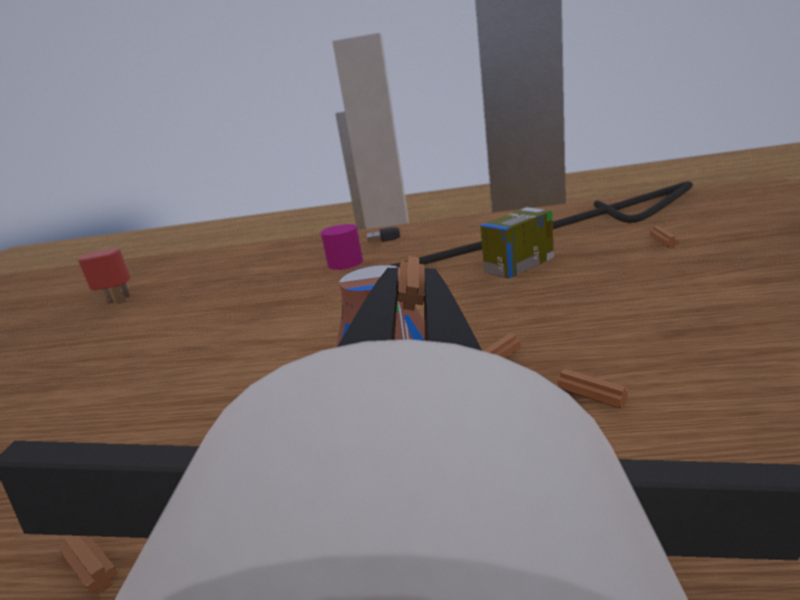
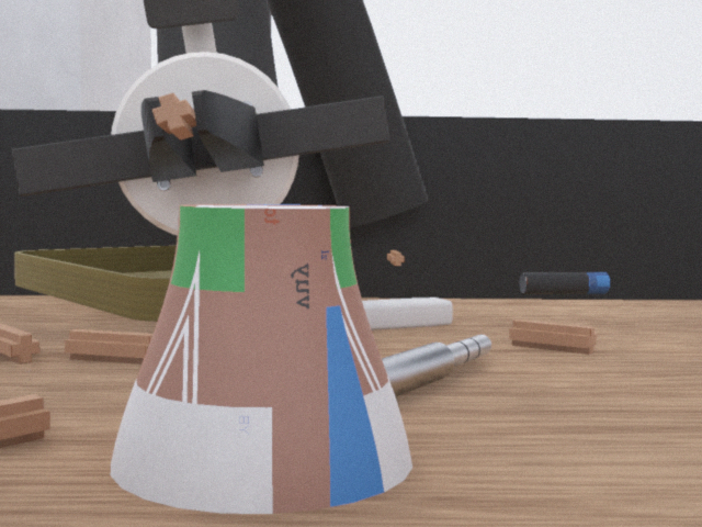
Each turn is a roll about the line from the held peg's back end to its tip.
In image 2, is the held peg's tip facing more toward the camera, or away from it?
toward

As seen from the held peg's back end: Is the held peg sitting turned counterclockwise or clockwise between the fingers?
clockwise

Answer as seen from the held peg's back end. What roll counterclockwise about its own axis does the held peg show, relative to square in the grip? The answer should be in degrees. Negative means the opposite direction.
-9
